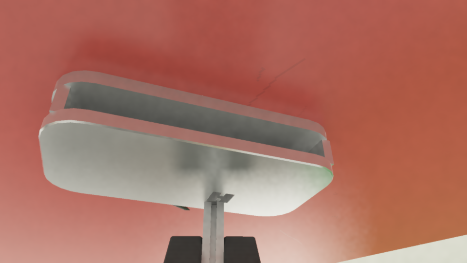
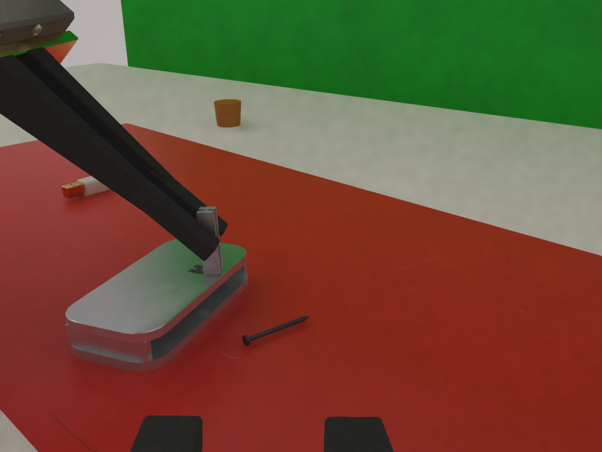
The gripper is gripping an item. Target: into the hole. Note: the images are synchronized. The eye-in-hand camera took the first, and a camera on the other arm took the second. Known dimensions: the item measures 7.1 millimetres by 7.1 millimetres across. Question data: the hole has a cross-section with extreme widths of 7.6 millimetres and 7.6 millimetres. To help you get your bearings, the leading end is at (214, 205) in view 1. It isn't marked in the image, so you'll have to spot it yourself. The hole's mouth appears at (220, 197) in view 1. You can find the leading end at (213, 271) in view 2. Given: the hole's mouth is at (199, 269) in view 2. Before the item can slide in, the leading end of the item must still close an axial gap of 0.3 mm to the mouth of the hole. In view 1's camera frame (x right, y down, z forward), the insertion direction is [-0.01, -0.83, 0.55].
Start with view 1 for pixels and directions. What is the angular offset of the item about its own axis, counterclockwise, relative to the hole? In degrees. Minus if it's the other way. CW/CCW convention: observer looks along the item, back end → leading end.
18
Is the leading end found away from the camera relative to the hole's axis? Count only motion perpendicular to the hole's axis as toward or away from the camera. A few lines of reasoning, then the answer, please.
View 1: leading end at (214, 205), hole at (220, 197)
View 2: leading end at (213, 271), hole at (199, 269)
Let g be the gap along the axis, d the offset away from view 1's camera, and s the offset to the right in view 1
s ≈ -2.2 mm
In view 1 it looks 3.0 mm out along the axis: 0.92 g + 0.39 d = 3.0
In view 2 it looks 6.1 mm across the axis (right is positive): 0.97 d + 0.24 s = 6.1
Solving: g = 0.4 mm, d = 6.8 mm
=> yes
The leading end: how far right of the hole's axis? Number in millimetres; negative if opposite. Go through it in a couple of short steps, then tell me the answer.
Leading end at (214, 205), hole at (220, 197)
Gap along the axis ≈ 0.3 mm
Pushed straight in, it lands at (214, 205)
Its miss has a component of 6.3 px left
Scale that way ≈ 2.81 px/mm
Offset = 6.3 / 2.81 = 2.2 mm
=> -2.2
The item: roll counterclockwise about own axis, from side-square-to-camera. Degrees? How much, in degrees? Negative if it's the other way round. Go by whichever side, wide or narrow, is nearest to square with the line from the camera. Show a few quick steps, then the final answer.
Across its leading end, its midline runs from (204, 205) to (223, 206)
Square to the camera, that would run from (204, 205) to (223, 206)
So it's rolled about 0°
=> 0
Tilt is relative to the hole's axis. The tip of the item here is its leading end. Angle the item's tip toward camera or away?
toward
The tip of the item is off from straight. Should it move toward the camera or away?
toward
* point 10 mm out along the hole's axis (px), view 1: (220, 225)
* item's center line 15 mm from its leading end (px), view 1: (212, 247)
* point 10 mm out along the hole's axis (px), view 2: (197, 248)
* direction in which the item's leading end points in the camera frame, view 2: [0.06, 0.93, 0.37]
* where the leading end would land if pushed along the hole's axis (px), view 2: (213, 271)
